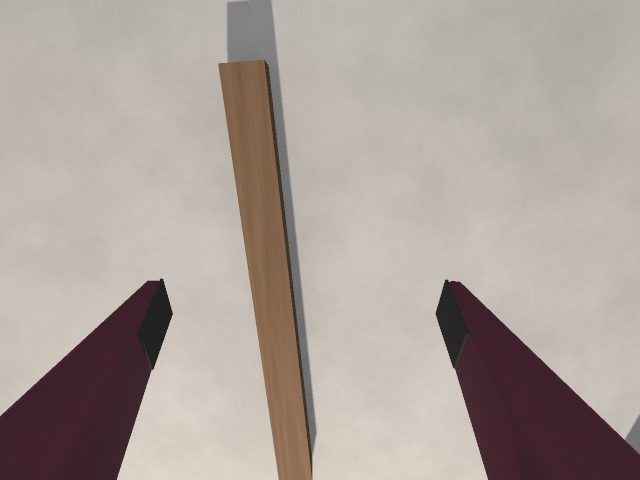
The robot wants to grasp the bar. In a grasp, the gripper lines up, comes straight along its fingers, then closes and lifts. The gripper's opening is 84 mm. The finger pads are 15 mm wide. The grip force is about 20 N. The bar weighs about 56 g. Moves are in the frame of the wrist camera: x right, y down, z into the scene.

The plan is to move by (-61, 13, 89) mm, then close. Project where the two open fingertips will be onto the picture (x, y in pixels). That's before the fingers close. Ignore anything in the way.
(115, 297) and (276, 297)

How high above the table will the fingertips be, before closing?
8 mm

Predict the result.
A finger hits the bar on the way in.
